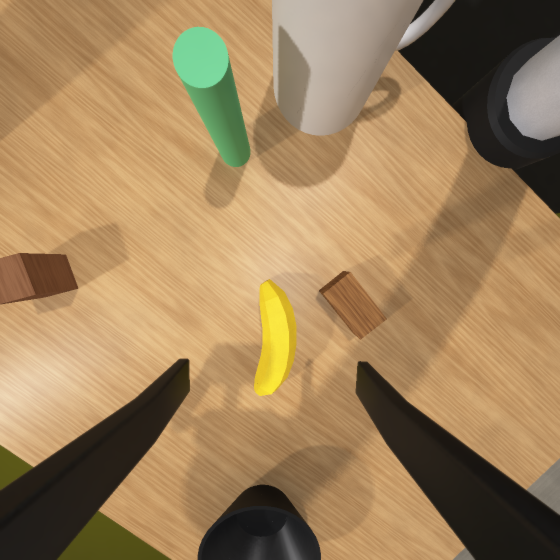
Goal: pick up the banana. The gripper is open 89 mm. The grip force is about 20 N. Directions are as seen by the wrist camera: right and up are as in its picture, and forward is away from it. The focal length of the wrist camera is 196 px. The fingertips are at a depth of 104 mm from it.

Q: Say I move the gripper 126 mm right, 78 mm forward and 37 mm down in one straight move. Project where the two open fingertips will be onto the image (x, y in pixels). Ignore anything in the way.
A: [364, 374] and [459, 375]

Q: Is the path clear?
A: Yes
